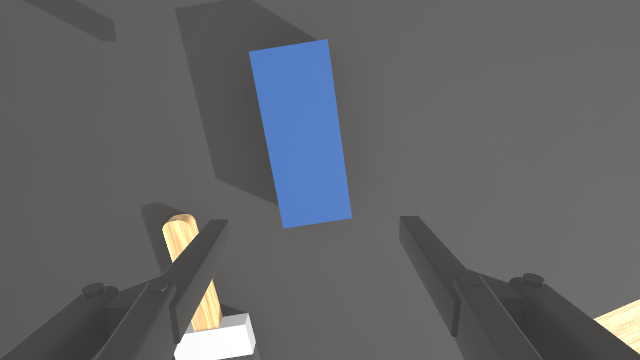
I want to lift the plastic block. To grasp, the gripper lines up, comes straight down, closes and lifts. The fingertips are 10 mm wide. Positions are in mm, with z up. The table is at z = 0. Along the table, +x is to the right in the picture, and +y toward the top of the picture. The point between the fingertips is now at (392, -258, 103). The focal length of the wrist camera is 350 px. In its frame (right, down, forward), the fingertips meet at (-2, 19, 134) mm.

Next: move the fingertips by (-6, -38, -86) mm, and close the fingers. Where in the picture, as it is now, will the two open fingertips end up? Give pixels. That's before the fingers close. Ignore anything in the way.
(254, 230) and (354, 228)

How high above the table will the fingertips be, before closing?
16 mm

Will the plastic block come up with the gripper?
No

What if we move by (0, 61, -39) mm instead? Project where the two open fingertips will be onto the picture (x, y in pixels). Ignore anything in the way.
(240, 67) and (386, 66)

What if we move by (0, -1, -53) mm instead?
(252, 192) and (375, 190)

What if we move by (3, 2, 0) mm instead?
(237, 225) and (407, 222)

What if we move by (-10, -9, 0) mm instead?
(205, 254) and (372, 250)
